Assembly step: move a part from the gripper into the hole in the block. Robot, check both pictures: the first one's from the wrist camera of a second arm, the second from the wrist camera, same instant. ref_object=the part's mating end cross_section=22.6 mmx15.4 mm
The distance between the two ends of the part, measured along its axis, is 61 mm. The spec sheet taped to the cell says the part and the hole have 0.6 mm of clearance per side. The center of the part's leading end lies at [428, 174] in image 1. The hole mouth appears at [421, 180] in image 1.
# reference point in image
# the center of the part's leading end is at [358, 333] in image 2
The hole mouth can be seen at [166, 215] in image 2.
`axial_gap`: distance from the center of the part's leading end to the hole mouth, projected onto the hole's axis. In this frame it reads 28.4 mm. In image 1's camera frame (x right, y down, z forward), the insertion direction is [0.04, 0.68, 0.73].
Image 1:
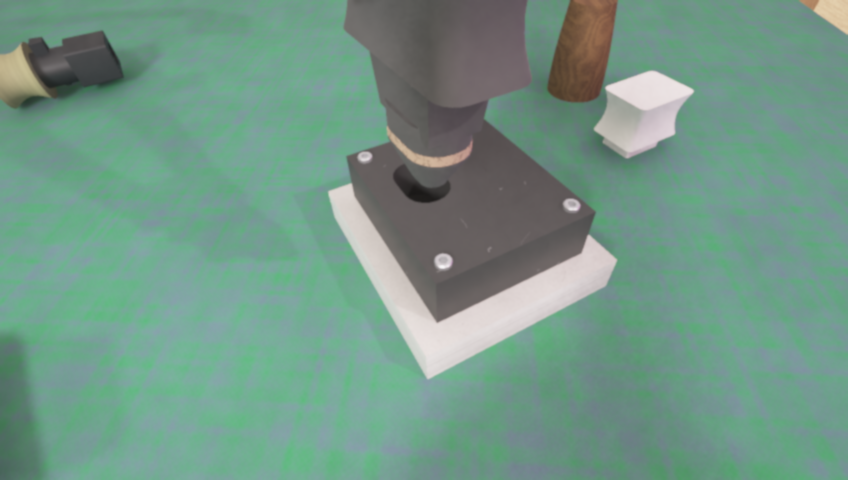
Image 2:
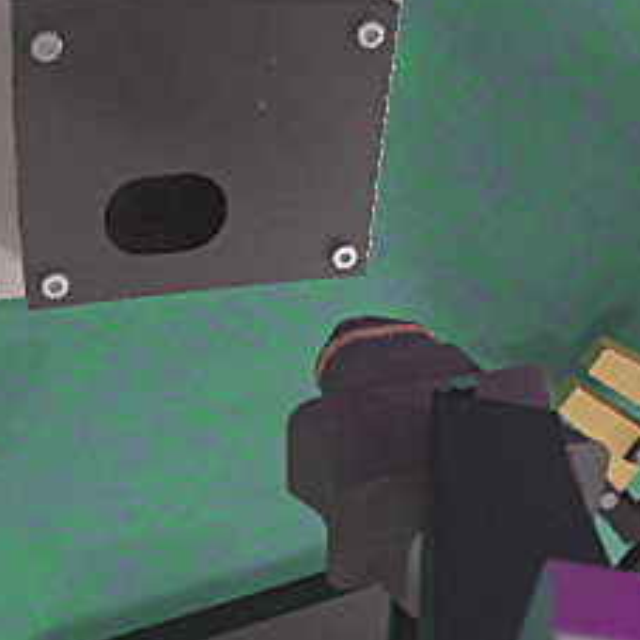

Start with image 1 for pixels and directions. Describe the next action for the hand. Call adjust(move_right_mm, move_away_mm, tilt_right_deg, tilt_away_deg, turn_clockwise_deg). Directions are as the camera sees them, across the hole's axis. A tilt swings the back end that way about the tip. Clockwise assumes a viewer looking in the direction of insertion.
adjust(-2.3, 32.7, -1, -1, 2)

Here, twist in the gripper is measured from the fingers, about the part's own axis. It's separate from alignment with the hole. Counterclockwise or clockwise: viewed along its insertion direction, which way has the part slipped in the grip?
It has slipped counterclockwise in the grip.

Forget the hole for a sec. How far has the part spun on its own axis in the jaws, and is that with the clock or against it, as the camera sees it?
6 degrees against the clock
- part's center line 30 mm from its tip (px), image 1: [427, 53]
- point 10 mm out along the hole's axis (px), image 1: [420, 157]
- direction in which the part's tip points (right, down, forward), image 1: [0.01, 0.69, 0.72]
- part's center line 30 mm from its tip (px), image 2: [418, 429]
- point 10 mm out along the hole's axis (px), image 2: [175, 239]
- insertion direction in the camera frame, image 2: [-0.40, -0.64, 0.66]
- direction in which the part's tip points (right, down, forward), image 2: [-0.40, -0.62, 0.67]
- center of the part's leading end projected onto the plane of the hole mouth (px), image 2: [314, 259]
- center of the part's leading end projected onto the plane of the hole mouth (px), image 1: [431, 250]
